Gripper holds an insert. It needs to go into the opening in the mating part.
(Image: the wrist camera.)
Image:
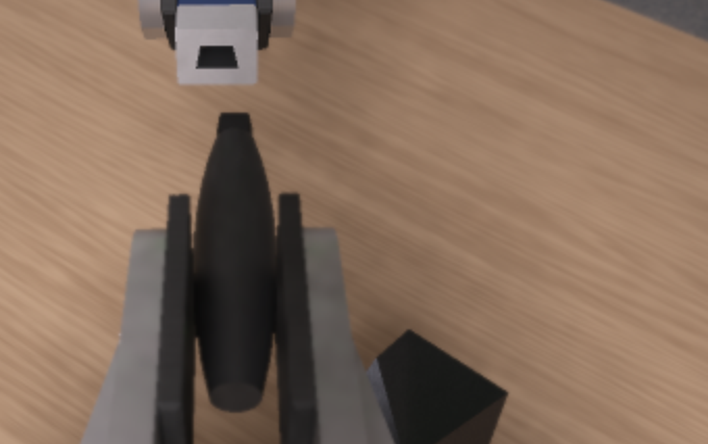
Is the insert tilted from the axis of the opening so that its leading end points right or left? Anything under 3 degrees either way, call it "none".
none

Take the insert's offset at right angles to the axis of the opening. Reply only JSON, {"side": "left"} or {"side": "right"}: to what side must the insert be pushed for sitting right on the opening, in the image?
{"side": "left"}

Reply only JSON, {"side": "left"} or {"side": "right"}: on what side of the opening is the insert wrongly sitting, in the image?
{"side": "right"}

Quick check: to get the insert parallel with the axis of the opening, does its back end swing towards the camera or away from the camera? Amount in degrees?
Away, 3.3 degrees

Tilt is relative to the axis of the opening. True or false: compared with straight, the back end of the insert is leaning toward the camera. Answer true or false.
true

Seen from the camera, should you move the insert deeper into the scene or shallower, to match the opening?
Shallower
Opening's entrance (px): (216, 57)
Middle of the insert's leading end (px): (234, 121)
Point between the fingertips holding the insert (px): (234, 259)
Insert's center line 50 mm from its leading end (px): (235, 395)
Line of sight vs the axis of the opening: 32.8 degrees
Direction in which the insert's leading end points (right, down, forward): [0.00, -0.68, 0.73]
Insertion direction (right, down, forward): [0.00, -0.72, 0.69]
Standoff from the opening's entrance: 5.2 mm
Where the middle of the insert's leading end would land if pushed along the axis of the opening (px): (234, 99)
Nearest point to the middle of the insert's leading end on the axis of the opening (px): (216, 79)
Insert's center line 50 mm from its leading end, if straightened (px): (237, 412)
